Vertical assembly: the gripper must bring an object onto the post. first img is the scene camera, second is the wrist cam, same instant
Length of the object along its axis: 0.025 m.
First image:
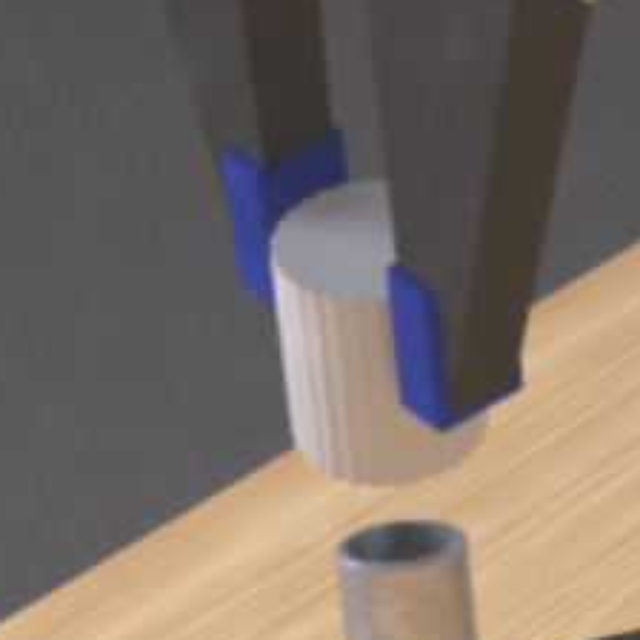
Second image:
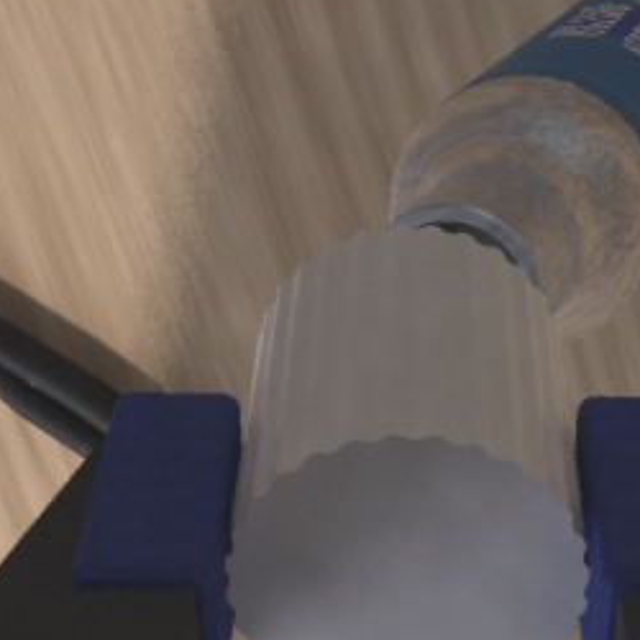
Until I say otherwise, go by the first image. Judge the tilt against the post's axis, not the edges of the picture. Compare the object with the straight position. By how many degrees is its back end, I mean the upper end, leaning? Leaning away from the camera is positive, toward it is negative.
-20°
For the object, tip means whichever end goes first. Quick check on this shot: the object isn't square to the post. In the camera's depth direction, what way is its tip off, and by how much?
Away from the camera, 20°
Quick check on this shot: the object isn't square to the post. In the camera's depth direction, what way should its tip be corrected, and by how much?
Toward the camera, 20°
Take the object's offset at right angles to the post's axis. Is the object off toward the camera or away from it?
toward
